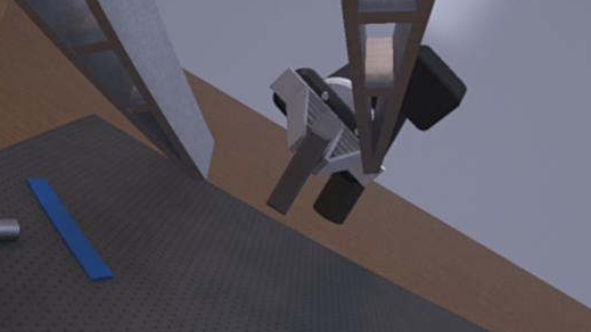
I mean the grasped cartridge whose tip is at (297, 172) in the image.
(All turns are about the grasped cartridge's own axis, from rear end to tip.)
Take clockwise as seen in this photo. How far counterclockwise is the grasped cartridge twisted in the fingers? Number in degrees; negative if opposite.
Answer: 15.3

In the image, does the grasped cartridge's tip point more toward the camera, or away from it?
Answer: toward

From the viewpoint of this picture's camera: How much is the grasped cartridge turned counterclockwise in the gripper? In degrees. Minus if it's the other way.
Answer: 15.3
